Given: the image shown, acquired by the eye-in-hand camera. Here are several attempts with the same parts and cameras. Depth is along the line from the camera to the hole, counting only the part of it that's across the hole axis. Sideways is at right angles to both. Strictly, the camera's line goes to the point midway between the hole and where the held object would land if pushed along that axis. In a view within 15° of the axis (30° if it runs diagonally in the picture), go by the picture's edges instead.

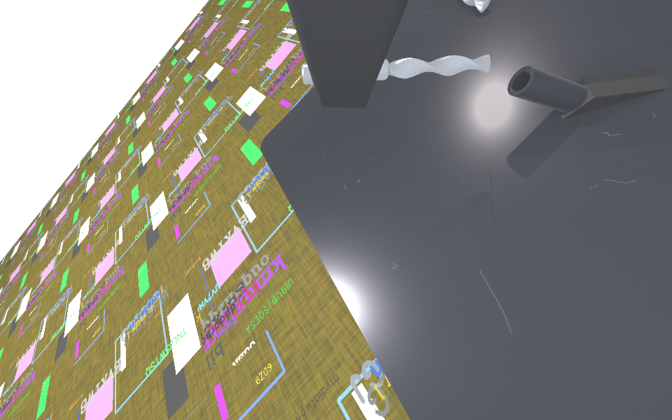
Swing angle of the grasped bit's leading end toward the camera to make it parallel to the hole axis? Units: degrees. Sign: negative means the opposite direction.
-1
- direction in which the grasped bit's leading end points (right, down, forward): [1.00, -0.08, 0.04]
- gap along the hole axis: 16.5 mm

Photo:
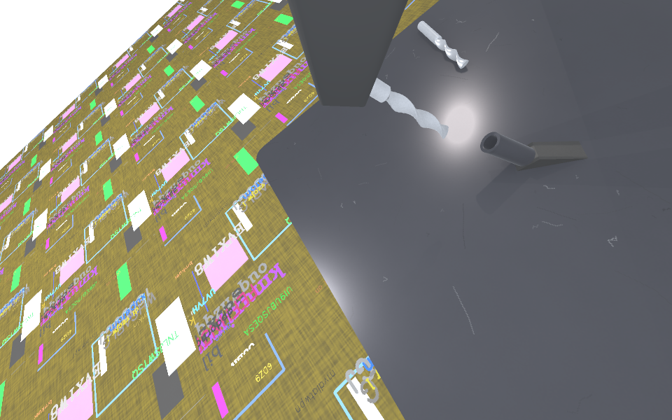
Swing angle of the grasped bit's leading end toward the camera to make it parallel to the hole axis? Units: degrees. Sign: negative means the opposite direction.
+5
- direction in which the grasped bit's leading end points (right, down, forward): [0.84, 0.23, 0.49]
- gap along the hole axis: 28.0 mm

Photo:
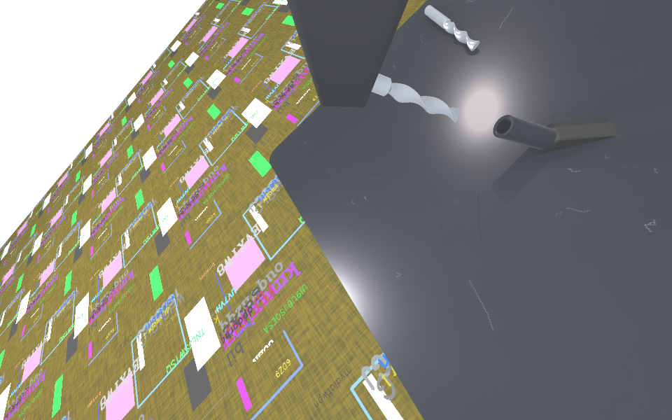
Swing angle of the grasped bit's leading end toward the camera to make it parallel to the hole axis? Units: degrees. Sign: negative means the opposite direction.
+6
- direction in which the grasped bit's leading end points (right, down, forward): [0.91, 0.12, 0.40]
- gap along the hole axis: 26.3 mm
